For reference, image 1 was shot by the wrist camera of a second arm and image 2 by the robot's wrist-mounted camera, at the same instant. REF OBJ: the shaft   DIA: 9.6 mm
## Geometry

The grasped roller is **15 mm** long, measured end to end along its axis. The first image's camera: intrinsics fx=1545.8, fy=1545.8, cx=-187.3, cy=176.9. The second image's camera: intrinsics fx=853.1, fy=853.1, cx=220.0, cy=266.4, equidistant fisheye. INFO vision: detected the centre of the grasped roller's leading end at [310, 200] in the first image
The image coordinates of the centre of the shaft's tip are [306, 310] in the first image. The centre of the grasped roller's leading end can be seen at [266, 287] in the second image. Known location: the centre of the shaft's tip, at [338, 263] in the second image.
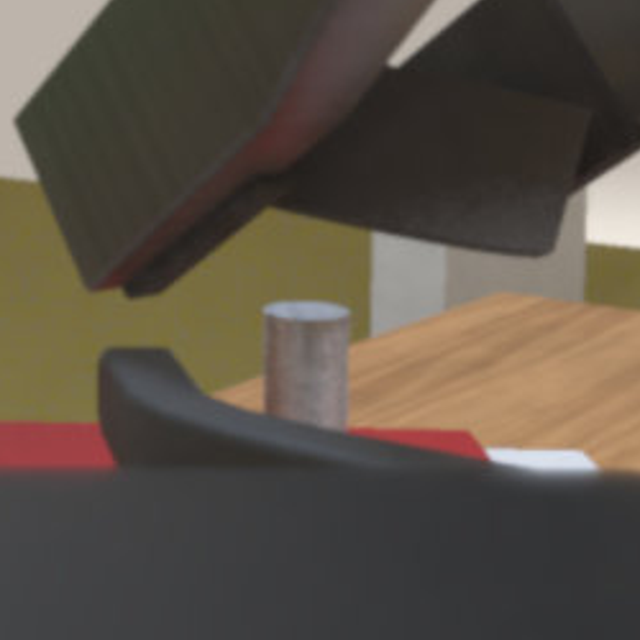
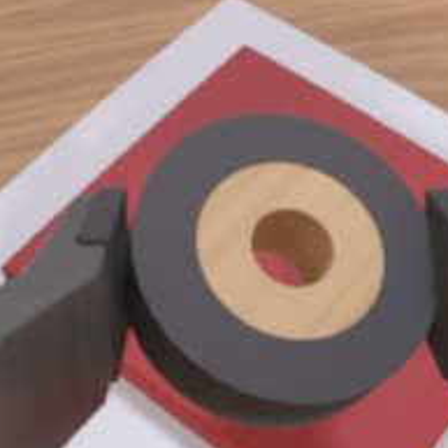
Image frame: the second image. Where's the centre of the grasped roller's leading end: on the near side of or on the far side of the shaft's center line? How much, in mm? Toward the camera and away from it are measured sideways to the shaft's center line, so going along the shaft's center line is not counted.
near side, 17 mm
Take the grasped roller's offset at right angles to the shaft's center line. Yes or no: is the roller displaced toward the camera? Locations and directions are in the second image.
Yes
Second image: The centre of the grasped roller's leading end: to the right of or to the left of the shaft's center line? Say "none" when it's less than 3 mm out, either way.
left
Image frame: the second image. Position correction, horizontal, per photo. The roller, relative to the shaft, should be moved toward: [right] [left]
Right
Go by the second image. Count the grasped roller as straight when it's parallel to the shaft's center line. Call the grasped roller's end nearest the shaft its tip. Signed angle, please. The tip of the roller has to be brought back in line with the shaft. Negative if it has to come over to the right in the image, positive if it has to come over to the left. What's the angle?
-13°
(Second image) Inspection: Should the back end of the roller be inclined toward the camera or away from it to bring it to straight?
The back end should be inclined 3° away from the camera.
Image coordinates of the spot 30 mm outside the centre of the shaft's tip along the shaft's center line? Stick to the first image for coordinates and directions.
[309, 55]
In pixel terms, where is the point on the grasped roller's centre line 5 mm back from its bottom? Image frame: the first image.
[322, 153]
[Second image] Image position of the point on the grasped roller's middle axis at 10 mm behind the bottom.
[283, 260]
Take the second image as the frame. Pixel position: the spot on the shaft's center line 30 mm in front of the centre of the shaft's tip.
[360, 164]
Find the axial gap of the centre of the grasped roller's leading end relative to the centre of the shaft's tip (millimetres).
16 mm
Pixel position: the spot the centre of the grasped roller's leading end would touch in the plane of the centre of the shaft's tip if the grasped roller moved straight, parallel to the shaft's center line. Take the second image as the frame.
[262, 332]
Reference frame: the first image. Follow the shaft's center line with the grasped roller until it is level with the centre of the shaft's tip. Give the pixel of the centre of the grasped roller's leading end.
[309, 353]
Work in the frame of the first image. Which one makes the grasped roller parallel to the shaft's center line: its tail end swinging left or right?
left
